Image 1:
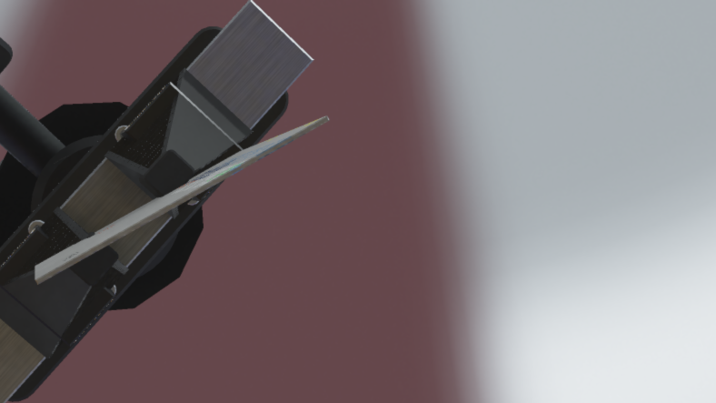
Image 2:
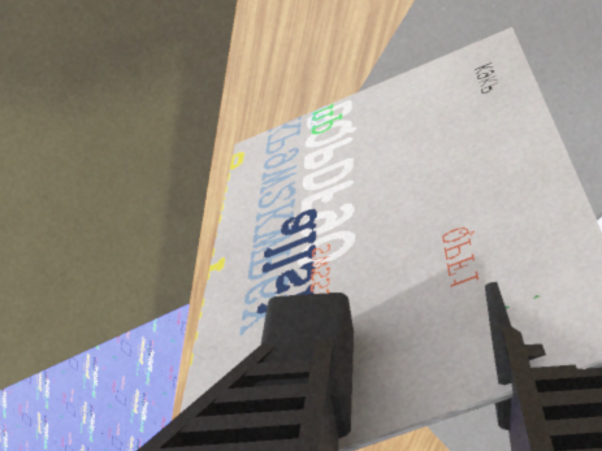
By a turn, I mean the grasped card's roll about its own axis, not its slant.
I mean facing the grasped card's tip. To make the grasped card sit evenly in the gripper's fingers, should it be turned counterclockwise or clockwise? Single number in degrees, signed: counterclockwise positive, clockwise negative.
18.6
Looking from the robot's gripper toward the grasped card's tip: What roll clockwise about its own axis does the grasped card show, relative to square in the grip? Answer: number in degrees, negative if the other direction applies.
-18.6
